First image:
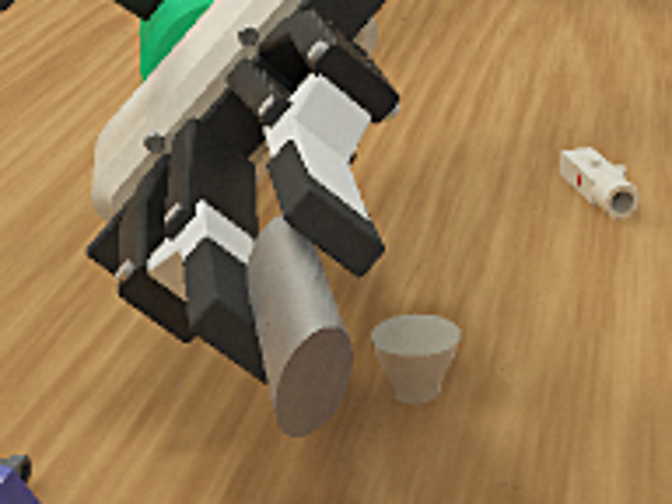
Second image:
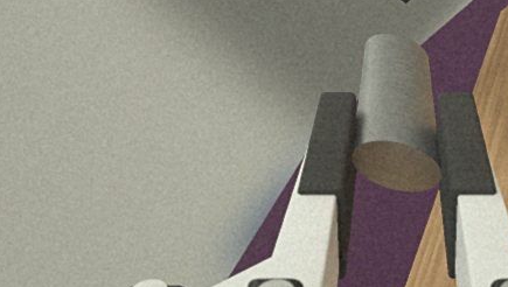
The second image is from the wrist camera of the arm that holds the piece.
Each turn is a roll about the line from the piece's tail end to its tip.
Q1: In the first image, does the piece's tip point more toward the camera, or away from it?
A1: Toward
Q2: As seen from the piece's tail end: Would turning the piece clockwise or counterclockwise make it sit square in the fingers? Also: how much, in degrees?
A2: Counterclockwise, 19°
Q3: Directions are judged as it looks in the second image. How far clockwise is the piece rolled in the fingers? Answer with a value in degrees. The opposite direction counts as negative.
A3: 19
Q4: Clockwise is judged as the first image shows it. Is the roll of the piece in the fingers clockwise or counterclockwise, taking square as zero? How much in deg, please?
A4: Counterclockwise, 19°
